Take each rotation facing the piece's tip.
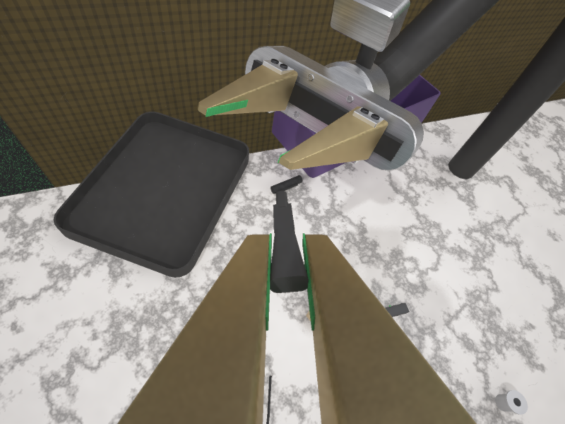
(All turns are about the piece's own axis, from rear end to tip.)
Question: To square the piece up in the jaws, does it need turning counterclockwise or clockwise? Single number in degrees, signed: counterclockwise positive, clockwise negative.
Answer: 5
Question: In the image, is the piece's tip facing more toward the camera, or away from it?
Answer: Away
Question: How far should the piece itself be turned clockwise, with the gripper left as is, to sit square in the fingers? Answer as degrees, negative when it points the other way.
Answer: -5
